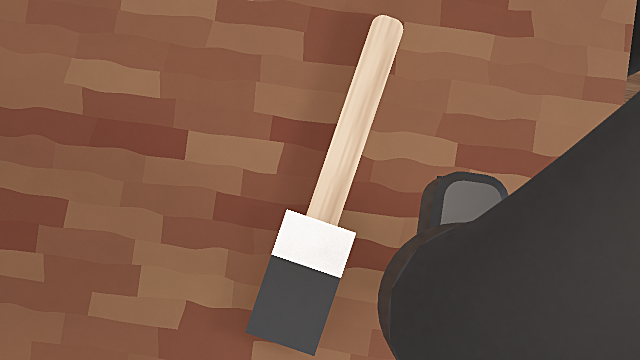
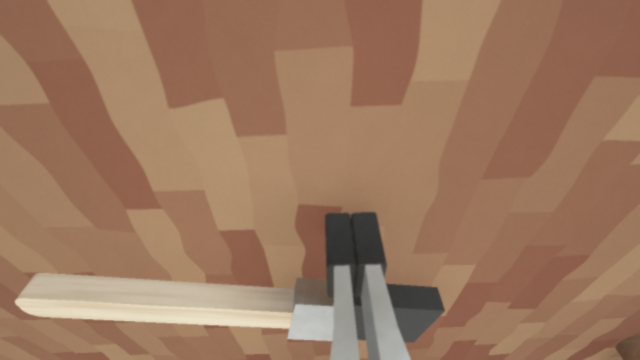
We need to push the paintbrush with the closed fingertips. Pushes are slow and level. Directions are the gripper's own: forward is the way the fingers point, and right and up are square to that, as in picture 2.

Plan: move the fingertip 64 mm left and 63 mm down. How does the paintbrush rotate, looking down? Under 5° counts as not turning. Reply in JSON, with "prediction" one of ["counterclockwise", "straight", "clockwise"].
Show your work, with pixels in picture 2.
The push goes from (349, 229) to (220, 311).
In picture 2, it goes mostly left.
The center of mass is at (278, 308).
The push's line passes above the center of mass.
Pushing left, above the center of mass, turns it counterclockwise.
Answer: {"prediction": "counterclockwise"}

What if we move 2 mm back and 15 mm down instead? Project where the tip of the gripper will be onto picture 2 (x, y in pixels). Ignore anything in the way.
(348, 258)

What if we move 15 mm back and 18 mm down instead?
(351, 292)

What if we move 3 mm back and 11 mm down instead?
(348, 252)
